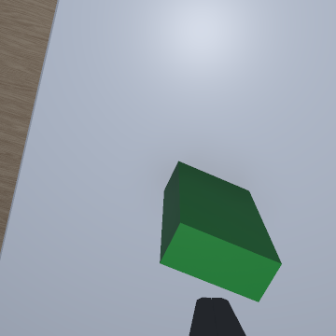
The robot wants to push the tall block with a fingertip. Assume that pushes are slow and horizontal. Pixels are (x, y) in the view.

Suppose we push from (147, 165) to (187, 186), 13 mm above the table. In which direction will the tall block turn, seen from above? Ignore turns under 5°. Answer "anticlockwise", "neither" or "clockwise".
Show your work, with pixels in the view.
In the view, it goes mostly right.
The center of mass is at (212, 220). Projected to the push's height, it's at (207, 198).
The push's line passes through the center of mass.
Pushing right, through the center of mass, slides it with almost no turn.
Answer: neither
